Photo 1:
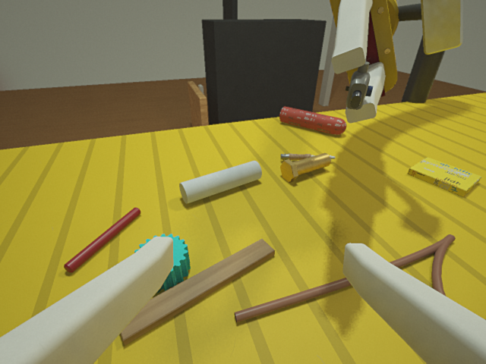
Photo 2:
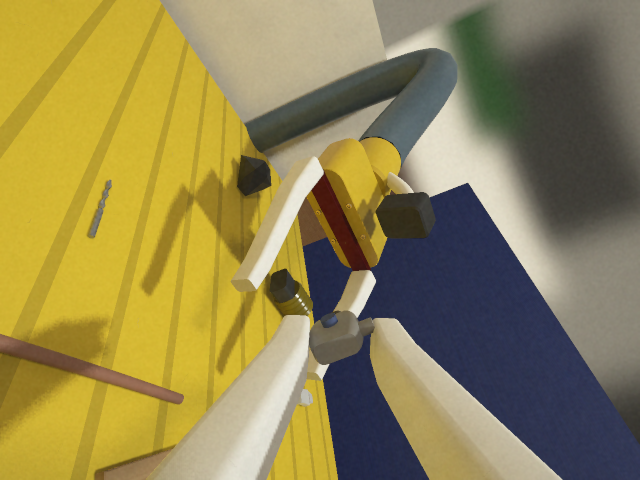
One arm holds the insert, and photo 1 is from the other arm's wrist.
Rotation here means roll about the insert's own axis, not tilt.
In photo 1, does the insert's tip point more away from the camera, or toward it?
Toward
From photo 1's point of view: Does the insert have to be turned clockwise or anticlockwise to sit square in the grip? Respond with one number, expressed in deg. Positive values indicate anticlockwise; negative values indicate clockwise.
24
